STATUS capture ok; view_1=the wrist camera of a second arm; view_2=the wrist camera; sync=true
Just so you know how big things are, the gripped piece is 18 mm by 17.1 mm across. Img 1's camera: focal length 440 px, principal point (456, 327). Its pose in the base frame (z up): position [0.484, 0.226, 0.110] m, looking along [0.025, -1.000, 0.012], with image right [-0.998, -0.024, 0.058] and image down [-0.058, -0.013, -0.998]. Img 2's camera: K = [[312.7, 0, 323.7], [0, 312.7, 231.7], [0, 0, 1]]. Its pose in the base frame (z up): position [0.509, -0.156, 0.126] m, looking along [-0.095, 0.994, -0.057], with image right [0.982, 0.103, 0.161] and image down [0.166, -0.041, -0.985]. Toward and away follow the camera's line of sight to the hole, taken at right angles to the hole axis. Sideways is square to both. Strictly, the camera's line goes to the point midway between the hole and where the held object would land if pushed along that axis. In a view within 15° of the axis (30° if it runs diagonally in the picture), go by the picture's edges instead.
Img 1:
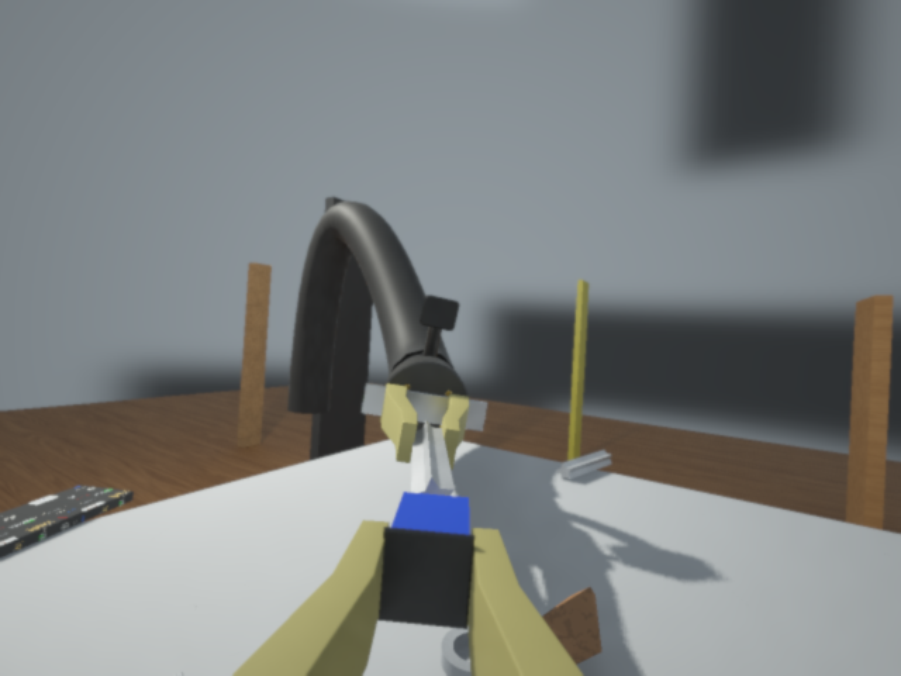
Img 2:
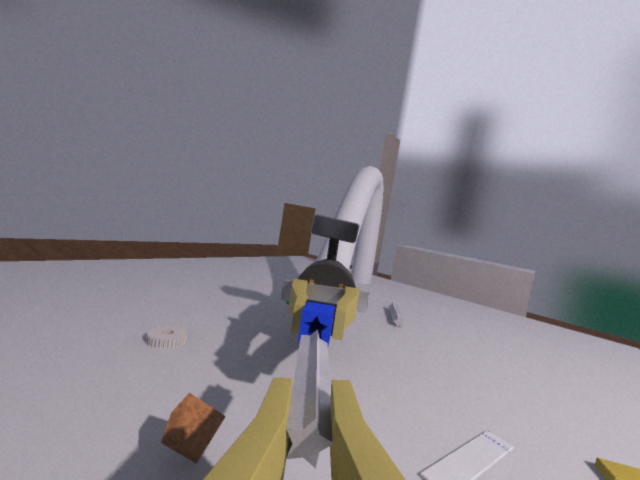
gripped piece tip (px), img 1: (433, 499)
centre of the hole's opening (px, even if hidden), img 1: (433, 528)
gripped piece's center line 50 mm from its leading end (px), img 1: (430, 458)
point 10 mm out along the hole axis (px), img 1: (435, 515)
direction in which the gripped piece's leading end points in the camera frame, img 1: [0.09, 0.04, -1.00]
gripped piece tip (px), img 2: (312, 343)
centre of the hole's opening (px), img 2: (315, 328)
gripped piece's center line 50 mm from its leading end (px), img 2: (310, 380)
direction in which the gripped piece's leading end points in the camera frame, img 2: [-0.02, -0.02, 1.00]
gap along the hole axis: 2.7 cm
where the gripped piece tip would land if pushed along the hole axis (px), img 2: (317, 330)
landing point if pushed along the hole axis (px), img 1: (427, 531)
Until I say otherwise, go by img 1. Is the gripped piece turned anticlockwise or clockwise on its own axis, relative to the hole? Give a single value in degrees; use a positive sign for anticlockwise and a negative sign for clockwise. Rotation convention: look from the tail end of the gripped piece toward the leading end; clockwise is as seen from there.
-10
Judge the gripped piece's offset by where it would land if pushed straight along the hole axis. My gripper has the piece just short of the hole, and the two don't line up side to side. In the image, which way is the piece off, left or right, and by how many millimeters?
Left, 2 mm
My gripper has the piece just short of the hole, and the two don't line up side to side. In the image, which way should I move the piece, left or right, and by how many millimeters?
Right, 2 mm
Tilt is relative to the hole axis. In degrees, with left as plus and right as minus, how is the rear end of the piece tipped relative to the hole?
+7°
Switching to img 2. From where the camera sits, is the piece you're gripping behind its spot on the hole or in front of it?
Behind
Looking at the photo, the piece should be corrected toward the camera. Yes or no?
Yes
